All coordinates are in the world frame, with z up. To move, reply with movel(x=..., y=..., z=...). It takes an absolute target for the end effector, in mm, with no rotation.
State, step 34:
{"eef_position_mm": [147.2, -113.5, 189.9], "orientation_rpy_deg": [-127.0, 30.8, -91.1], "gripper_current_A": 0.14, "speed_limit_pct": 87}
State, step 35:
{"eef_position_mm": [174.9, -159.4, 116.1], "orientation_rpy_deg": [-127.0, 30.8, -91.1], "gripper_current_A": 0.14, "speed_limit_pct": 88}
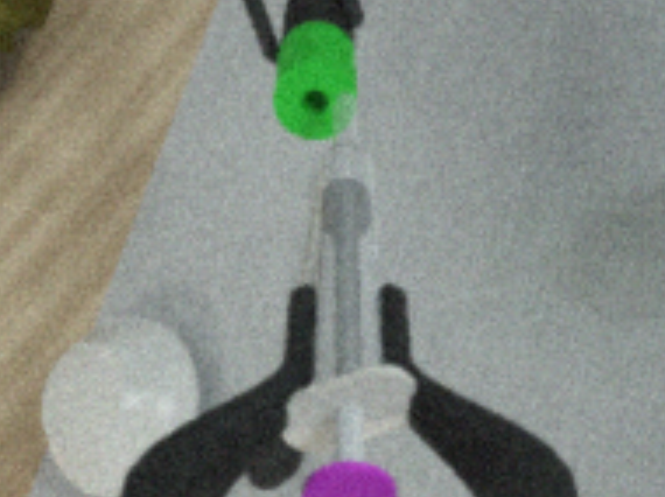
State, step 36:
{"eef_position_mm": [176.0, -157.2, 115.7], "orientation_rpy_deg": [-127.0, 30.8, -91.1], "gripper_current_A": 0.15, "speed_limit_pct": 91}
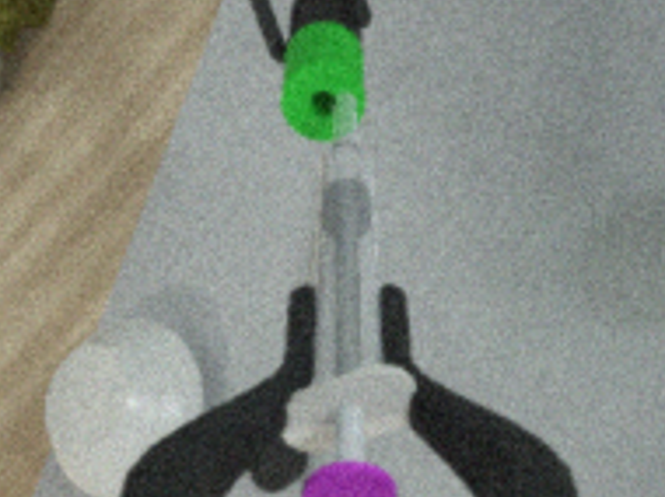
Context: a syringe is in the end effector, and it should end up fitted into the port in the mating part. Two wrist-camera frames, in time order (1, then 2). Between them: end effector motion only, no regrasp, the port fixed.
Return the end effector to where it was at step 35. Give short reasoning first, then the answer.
Now at [176.0, -157.2, 115.7]
Move by [-1.1, -2.2, 0.4]
x: 176.0 - 1.1 = 174.9
y: -157.2 - 2.2 = -159.4
z: 115.7 + 0.4 = 116.1
Answer: movel(x=174.9, y=-159.4, z=116.1)
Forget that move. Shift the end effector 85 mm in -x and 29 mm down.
movel(x=91.0, y=-157.2, z=86.7)
